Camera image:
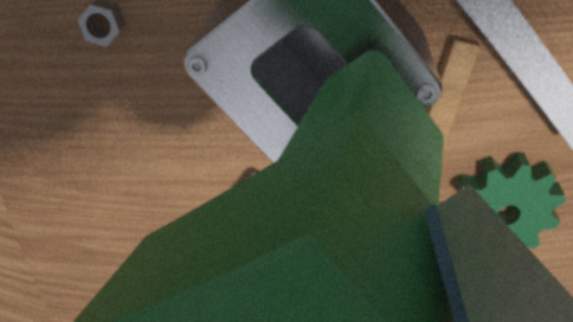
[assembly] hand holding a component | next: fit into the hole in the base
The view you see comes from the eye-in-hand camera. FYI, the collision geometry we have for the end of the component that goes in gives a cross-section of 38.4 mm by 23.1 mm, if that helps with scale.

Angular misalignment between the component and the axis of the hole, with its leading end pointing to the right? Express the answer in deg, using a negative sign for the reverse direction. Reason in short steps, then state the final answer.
Leading end at (383, 112)
50 mm back along its center line: (357, 198)
If it were straight, that would be at (394, 212)
The difference has a component of 37.3 px to the left
At about 4.24 px/mm, that's 37.3 / 4.24 = 8.8 mm
Its back end leans asin(8.8 / 50) = 10° that way, so its leading end points to the right
Answer: 10
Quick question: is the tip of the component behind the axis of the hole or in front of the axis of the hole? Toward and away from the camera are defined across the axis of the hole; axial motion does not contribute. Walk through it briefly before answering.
Leading end at (383, 112), hole at (317, 91)
Gap along the axis ≈ 7.2 mm
Pushed straight in, it lands at (382, 102)
Its miss has a component of 12.0 px away from the viewer
Scale that way ≈ 2.79 px/mm
Offset = 12.0 / 2.79 = 4.3 mm
Answer: Behind
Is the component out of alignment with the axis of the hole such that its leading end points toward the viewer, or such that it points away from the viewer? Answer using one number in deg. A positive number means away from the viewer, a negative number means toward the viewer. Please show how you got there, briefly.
If it were straight, the component would be seen about 29° from end-on
It's seen about 25° from end-on
Its back end leans 29 - 25 = 4° toward the viewer, so its leading end points away from the viewer
Answer: 4
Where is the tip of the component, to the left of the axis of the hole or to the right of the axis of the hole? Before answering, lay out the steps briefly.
Leading end at (383, 112), hole at (317, 91)
Gap along the axis ≈ 7.2 mm
Pushed straight in, it lands at (382, 102)
Its miss has a component of 64.8 px to the right
Scale that way ≈ 3.14 px/mm
Offset = 64.8 / 3.14 = 20.6 mm
Answer: Right
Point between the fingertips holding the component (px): (303, 303)
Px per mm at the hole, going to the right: 3.1
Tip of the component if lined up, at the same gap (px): (316, 101)
